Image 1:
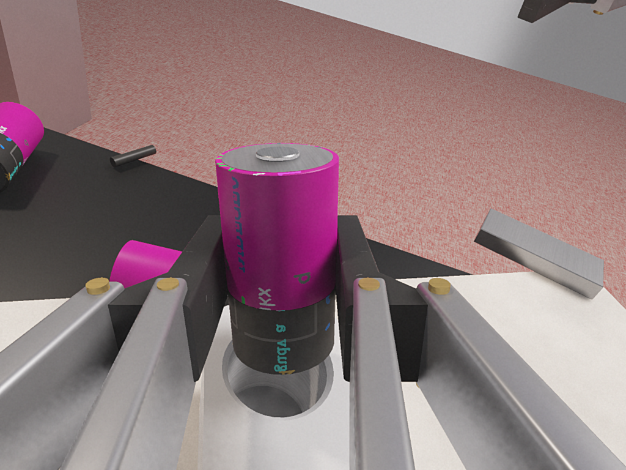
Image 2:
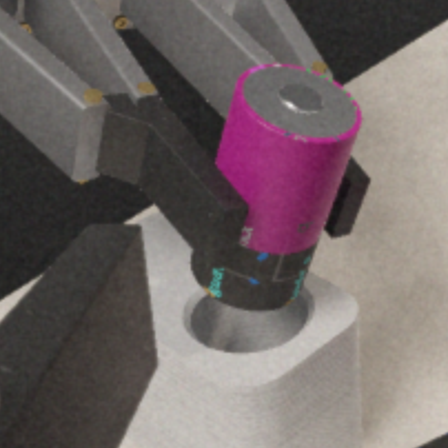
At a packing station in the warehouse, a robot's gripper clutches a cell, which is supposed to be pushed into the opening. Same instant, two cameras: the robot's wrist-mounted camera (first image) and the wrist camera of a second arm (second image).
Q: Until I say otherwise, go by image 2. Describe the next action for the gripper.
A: Tilt the cell's top 17.2° left and 7.7° away from the camera, pivoting on its tip. Then guide it straight in.
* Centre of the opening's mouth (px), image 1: (279, 366)
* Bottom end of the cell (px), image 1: (284, 339)
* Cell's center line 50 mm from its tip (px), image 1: (279, 194)
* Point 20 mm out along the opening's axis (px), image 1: (288, 330)
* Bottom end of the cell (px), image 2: (247, 271)
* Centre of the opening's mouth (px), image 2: (249, 309)
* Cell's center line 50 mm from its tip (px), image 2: (289, 135)
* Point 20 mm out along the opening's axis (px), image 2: (243, 255)
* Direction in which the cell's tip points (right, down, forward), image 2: [-0.33, 0.71, 0.62]
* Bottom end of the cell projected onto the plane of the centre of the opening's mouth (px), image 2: (251, 309)
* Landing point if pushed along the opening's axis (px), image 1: (277, 364)
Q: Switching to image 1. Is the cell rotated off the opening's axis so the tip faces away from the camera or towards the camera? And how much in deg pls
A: Towards, 13.3°
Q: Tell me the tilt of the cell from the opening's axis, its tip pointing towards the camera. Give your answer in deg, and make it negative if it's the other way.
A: +13.3
